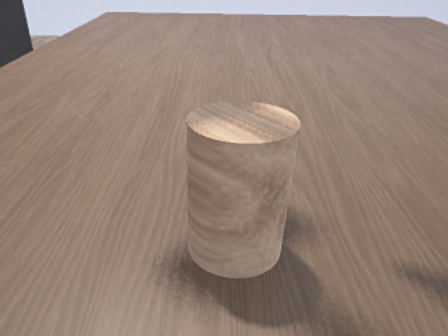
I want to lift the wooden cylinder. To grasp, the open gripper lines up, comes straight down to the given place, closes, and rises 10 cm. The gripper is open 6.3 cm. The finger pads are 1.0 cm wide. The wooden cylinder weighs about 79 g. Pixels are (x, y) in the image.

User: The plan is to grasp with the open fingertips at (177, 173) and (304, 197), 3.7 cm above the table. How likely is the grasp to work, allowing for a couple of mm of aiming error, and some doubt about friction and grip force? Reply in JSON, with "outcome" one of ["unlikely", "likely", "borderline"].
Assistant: {"outcome": "likely"}
